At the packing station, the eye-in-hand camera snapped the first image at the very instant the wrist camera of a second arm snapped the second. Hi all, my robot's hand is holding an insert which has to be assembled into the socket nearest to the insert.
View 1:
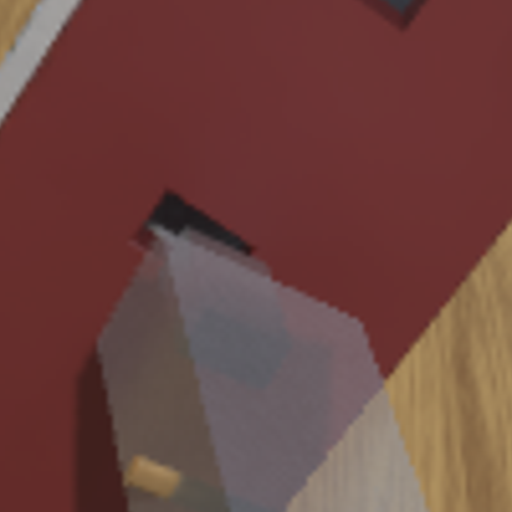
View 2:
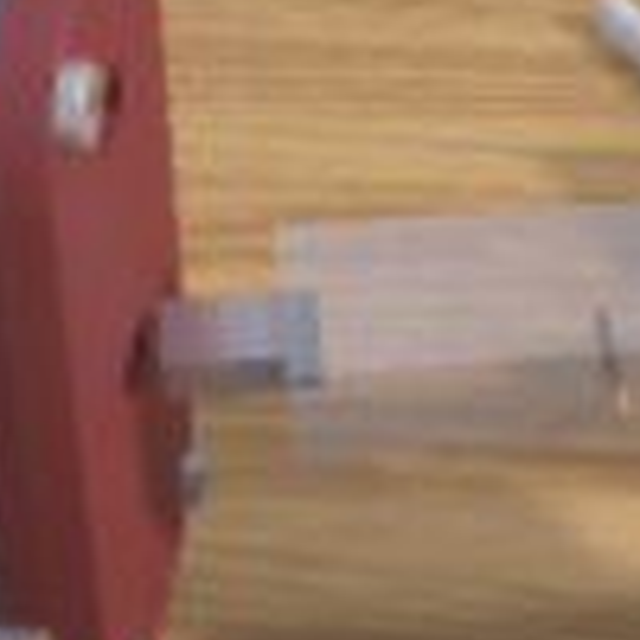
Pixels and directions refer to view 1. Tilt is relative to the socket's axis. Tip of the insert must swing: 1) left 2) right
2
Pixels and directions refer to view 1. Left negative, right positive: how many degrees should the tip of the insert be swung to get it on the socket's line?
11°
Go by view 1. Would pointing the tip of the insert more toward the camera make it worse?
Yes
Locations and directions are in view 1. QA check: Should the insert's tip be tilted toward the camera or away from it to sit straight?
The tip should be tilted 5° away from the camera.
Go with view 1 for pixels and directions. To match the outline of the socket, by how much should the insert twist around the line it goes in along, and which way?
Clockwise, 5°.
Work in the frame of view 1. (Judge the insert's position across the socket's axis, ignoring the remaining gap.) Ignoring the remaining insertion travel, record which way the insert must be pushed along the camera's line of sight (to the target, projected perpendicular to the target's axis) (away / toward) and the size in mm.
Toward, 0.7 mm
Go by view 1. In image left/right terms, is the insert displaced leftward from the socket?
No
